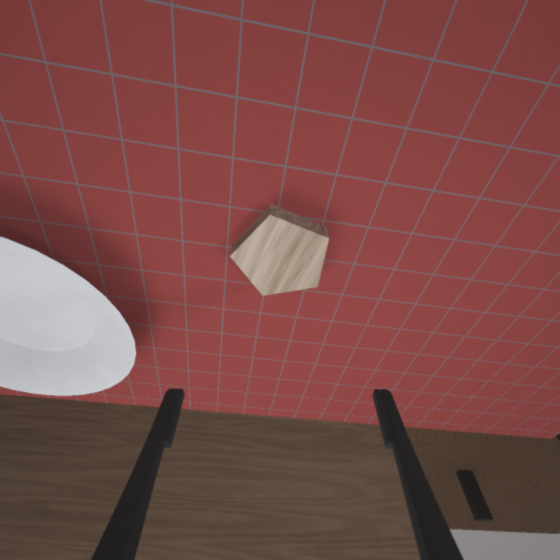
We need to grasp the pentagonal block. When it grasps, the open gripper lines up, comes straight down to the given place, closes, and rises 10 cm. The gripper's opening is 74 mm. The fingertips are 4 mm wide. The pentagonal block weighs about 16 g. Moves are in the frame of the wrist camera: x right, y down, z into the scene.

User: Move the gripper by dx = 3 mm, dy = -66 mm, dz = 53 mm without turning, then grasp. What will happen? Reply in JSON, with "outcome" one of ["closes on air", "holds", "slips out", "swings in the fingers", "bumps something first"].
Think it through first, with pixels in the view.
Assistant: Open fingertips: (217, 240) and (349, 241)
Their height above the table: 7 mm
Way in: clear.
The fingers overlap it by 6 mm from their tips.
Width at the pads: 49 mm
Once gripped, the pads press on it about 20° from head-on.
Weight: about 16 g
Center of mass: (281, 254), 10 mm horizontally from the middle of where it's gripped
The pads can hold that.
Answer: {"outcome": "holds"}
